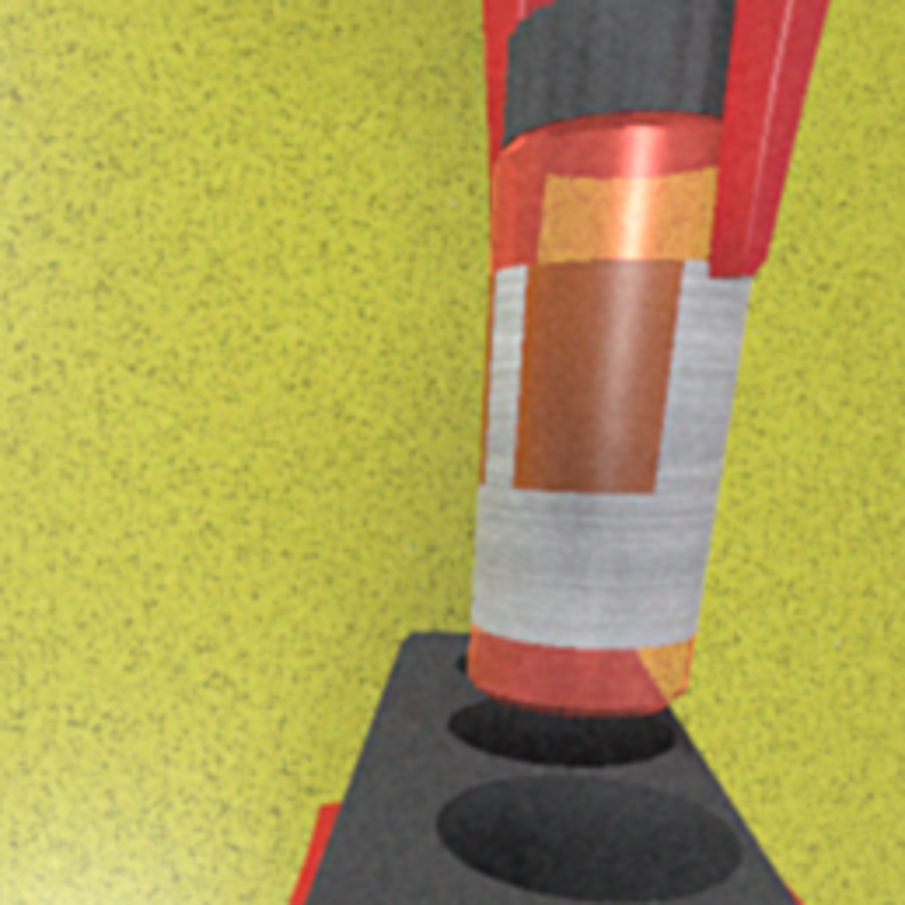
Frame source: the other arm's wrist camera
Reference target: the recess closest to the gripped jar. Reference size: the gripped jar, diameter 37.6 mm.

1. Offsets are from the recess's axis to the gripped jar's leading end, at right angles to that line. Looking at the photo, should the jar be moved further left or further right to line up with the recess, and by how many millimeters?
Further left, 1.9 mm
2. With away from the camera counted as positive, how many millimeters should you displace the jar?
-8.6 mm
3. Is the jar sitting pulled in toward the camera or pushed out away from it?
Pushed out away from the camera, 8.6 mm.
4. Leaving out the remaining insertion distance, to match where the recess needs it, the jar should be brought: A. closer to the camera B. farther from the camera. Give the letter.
A
